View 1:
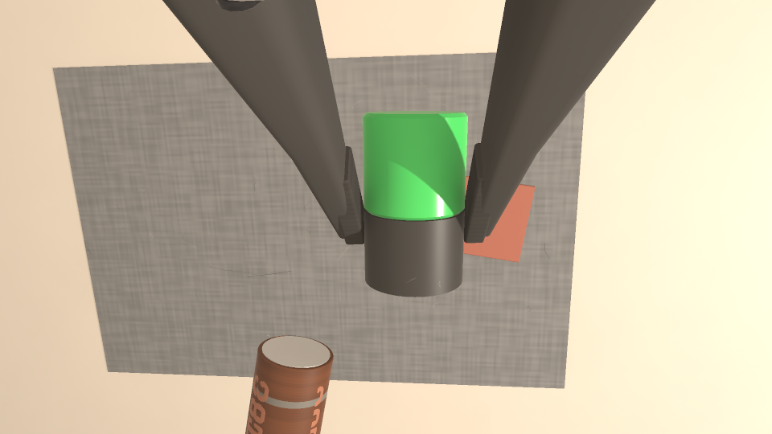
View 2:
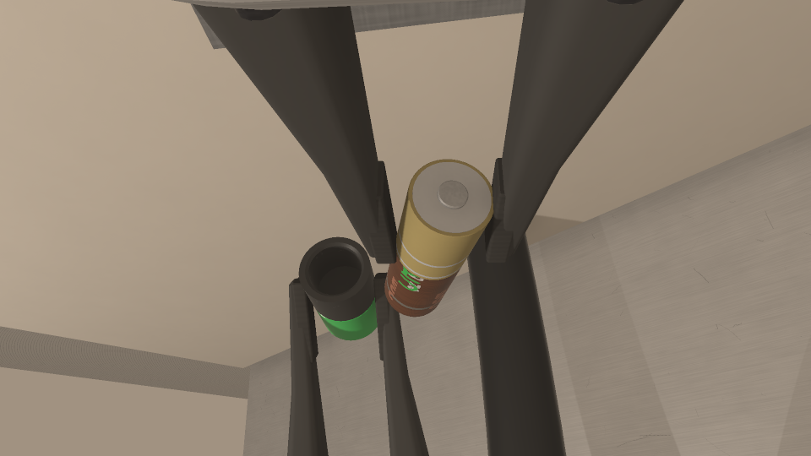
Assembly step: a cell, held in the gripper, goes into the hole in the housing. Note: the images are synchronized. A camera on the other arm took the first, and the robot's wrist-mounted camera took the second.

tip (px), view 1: [296, 350]
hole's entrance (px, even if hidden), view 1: [413, 277]
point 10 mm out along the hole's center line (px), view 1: [413, 308]
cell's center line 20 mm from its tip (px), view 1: [285, 415]
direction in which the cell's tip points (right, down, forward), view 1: [0.18, -0.97, -0.15]
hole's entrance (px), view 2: [334, 268]
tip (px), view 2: [413, 288]
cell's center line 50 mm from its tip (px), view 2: [437, 231]
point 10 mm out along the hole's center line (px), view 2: [329, 257]
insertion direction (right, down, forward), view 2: [0.07, 0.50, 0.86]
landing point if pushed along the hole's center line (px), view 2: [415, 304]
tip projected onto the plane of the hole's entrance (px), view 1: [293, 298]
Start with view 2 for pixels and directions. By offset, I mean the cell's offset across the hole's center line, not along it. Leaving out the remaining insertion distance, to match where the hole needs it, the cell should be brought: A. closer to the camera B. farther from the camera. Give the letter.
B
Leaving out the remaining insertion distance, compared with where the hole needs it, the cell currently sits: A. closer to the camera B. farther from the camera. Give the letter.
A
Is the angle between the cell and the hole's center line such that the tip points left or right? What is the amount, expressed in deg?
left, 8 degrees
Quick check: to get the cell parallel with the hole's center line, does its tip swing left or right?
right
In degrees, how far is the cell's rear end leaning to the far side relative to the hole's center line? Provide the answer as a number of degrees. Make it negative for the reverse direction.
-8
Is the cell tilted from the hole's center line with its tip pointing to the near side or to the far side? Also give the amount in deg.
far side, 8 degrees
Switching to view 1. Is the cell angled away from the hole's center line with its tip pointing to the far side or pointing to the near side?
far side
